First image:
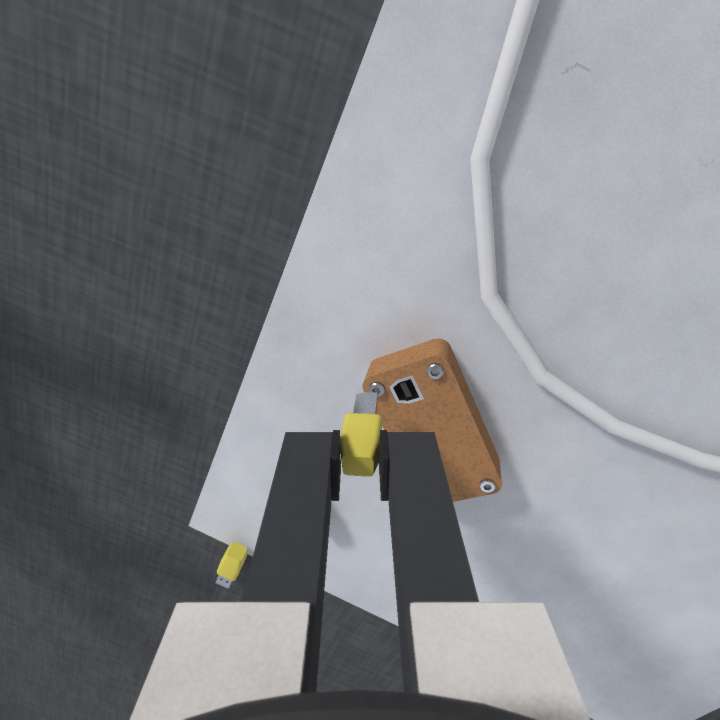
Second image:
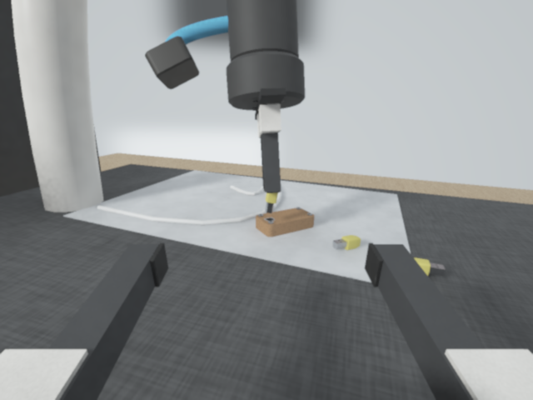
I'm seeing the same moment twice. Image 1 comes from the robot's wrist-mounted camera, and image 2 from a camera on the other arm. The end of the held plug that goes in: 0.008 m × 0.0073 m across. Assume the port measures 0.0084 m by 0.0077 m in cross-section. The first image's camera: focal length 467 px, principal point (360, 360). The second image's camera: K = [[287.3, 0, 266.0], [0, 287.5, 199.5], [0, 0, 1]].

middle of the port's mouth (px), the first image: (405, 391)
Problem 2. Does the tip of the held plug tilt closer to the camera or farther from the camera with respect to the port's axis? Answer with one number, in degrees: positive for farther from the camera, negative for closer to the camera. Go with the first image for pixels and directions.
-8
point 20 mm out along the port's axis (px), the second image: (270, 202)
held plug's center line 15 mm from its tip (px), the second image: (271, 199)
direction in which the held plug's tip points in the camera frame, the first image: [0.11, -0.61, 0.79]
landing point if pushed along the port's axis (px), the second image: (268, 223)
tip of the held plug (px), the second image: (268, 212)
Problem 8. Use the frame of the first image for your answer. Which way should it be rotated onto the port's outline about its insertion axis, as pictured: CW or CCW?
CCW
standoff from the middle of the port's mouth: 0.0133 m
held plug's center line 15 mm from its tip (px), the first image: (362, 431)
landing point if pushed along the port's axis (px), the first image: (373, 381)
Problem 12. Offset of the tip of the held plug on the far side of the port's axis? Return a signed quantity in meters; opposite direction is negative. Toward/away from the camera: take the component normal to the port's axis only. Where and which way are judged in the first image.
-0.0005
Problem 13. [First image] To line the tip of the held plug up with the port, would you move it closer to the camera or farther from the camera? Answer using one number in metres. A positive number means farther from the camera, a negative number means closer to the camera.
0.0005
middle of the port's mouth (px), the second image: (269, 219)
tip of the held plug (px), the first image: (367, 400)
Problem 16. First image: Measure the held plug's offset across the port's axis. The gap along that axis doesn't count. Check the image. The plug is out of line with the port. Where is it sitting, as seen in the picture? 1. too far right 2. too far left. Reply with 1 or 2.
2
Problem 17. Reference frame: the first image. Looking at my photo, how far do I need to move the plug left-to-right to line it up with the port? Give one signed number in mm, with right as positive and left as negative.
+12.4 mm
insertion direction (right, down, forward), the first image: [0.20, -0.47, 0.86]
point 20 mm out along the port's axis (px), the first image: (398, 422)
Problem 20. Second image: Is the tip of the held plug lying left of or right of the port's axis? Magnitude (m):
0.0018 m left
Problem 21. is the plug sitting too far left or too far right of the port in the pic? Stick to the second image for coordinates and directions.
too far left
